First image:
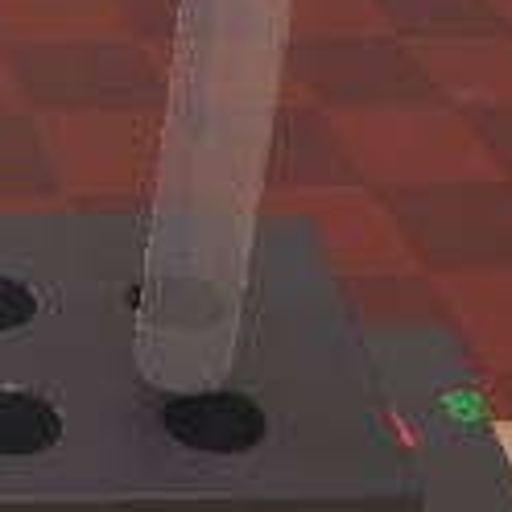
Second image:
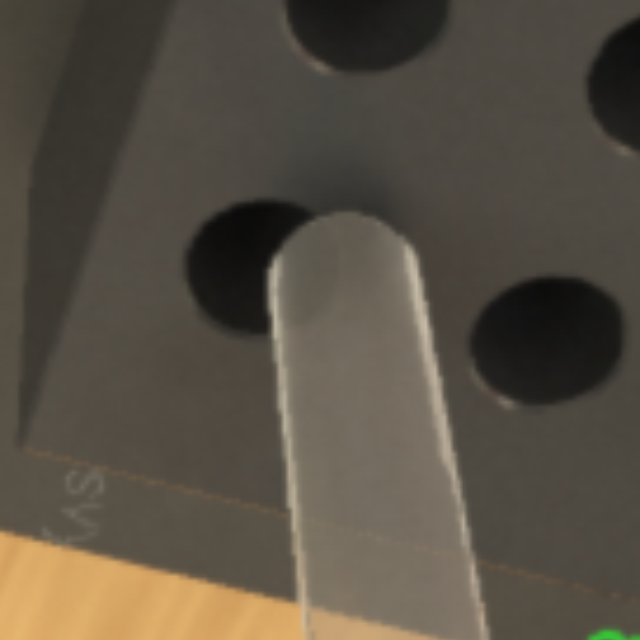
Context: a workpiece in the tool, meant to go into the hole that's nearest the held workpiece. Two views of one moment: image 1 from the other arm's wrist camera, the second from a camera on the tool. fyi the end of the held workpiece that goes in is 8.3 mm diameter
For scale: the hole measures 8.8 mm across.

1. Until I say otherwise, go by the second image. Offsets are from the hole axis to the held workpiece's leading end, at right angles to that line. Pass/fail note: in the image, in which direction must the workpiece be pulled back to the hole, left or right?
Left
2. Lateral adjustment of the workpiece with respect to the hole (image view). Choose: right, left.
Left
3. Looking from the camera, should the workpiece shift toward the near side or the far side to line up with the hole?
Far side
